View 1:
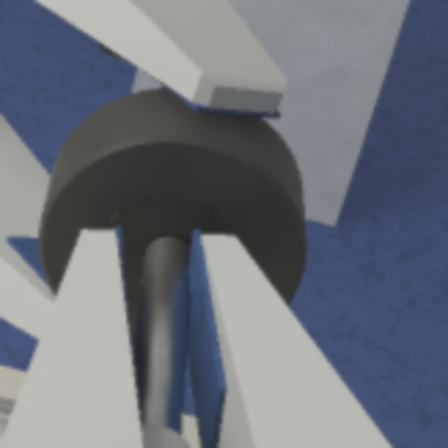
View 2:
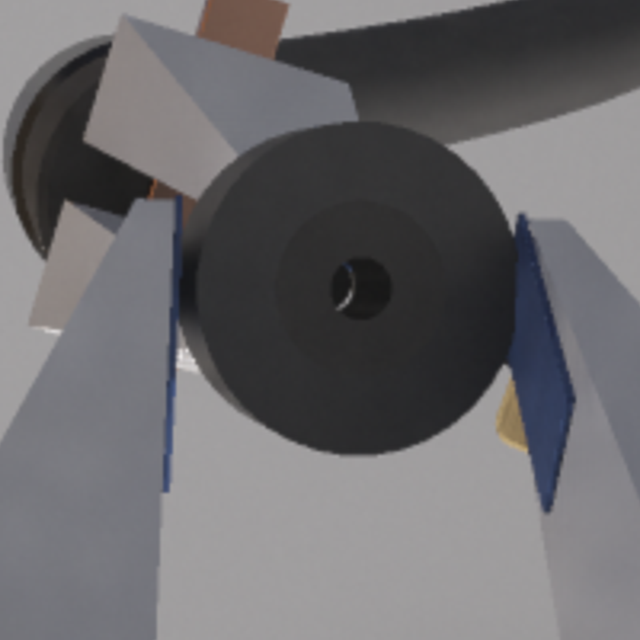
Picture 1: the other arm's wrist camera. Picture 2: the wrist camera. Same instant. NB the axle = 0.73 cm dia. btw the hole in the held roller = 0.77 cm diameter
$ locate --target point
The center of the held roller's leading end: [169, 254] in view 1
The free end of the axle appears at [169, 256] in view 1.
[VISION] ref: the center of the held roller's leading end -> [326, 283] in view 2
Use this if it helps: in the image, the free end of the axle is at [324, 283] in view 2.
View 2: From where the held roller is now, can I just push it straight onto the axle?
Yes. It's lined up and straight, so slide it straight on.

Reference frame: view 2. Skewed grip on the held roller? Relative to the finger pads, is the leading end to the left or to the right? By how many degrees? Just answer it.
10° left
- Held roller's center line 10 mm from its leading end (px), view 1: [172, 220]
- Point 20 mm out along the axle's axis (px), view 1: [175, 190]
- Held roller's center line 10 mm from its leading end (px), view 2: [347, 286]
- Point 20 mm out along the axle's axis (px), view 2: [368, 290]
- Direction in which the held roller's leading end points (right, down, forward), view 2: [-0.15, 0.01, 0.99]
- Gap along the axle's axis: 1 mm
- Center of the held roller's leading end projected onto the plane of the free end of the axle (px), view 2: [324, 282]
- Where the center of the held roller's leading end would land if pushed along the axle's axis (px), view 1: [169, 257]

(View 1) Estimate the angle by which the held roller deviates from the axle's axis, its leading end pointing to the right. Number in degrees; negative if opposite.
0
